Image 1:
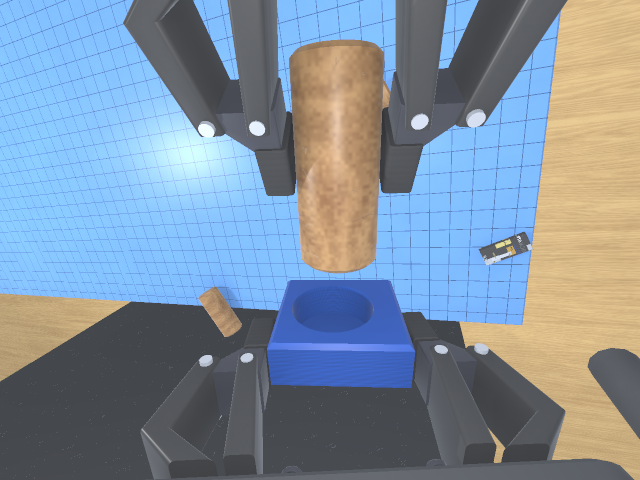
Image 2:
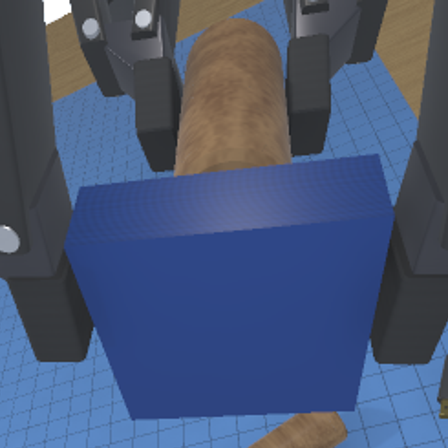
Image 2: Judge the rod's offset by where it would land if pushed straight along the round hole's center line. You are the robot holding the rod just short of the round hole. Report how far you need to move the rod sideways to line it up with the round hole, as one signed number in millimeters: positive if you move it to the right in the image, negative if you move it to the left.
-2.9 mm
